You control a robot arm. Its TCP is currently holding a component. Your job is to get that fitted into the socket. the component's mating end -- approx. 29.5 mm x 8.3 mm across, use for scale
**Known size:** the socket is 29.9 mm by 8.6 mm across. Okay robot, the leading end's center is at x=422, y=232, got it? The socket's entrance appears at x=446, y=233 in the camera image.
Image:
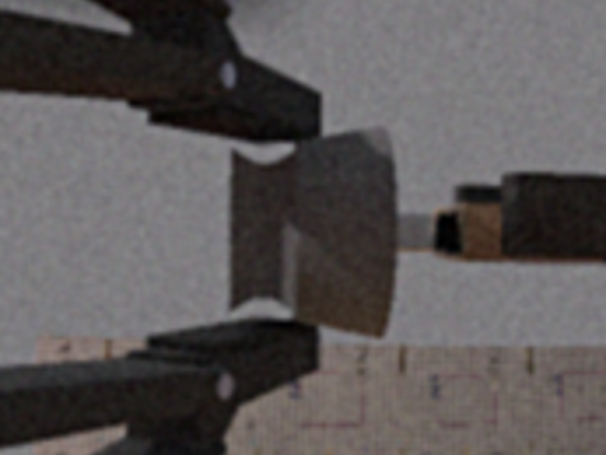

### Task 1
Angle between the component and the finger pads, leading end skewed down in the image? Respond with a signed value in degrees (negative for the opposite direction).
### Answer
0

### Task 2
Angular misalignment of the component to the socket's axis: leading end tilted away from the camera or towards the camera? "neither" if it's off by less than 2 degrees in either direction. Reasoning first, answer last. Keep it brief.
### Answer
If it were straight, the component would be seen about 79° from end-on
It's seen about 79° from end-on
Its back end leans 79 - 79 = 0°
Answer: neither

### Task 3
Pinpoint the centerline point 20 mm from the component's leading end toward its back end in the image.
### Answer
x=336, y=231

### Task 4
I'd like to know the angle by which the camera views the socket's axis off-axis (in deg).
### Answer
78

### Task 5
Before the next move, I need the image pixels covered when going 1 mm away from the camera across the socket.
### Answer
0.9

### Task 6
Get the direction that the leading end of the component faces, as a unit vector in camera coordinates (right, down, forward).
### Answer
[1.00, 0.01, 0.06]

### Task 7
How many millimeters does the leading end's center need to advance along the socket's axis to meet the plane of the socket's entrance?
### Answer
5.7 mm

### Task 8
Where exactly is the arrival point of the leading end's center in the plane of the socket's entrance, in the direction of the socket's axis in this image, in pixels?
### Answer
x=446, y=233
